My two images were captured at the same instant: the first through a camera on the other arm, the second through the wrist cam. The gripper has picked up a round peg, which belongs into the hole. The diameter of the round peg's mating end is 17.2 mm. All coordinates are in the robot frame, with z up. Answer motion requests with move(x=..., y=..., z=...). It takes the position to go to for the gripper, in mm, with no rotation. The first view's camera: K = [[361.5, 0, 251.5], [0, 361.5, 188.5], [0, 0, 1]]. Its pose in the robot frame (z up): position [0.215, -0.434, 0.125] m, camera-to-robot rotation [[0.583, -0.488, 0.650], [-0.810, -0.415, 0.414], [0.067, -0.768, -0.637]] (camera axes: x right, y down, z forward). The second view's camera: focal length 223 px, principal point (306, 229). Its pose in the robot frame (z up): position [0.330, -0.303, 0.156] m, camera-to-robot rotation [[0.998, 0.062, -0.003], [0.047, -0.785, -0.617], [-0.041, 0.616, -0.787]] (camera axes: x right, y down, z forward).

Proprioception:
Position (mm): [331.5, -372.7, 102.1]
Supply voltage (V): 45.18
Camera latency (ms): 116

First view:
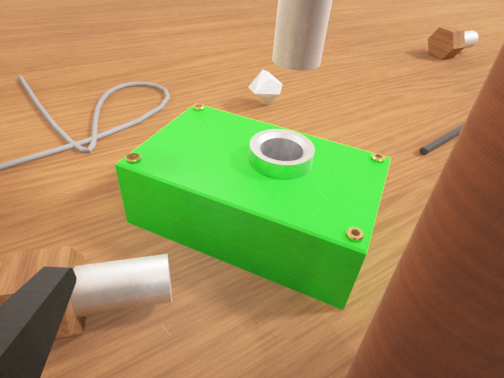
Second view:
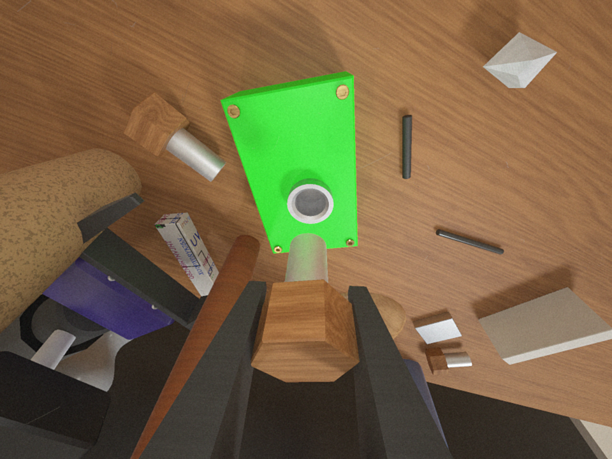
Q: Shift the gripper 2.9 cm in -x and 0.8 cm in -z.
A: move(x=302.5, y=-372.7, z=94.1)
